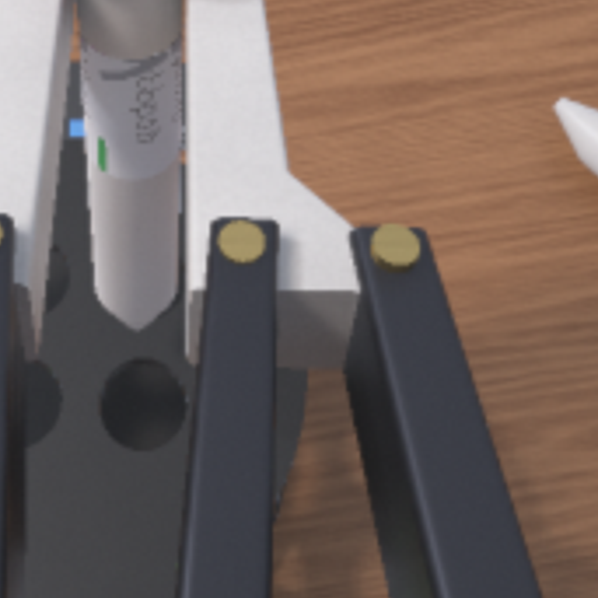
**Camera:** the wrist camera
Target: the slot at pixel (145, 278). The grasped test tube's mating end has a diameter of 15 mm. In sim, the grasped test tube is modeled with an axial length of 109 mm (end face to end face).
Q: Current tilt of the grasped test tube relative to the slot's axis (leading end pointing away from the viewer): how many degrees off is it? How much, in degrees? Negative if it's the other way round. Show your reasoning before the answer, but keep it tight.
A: If it were straight, the grasped test tube would be seen about 18° from end-on
It's seen about 30° from end-on
Its top leans 30 - 18 = 12° away from the viewer, so its leading end points toward the viewer
Answer: -12
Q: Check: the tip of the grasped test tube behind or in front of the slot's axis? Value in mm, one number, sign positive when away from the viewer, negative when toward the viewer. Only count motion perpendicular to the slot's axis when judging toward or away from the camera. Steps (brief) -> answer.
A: Leading end at [137, 320], slot at [145, 278]
Gap along the axis ≈ 14.9 mm
Pushed straight in, it lands at [140, 345]
Its miss has a component of 66.1 px toward the viewer
Scale that way ≈ 5.01 px/mm
Offset = 66.1 / 5.01 = 13.2 mm
Answer: -13.2
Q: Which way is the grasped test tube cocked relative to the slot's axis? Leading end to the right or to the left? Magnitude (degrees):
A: left, 3 degrees
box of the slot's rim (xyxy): [105, 239, 186, 319]
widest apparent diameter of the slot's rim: 82 px
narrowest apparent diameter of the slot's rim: 80 px
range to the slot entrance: 24.2 cm
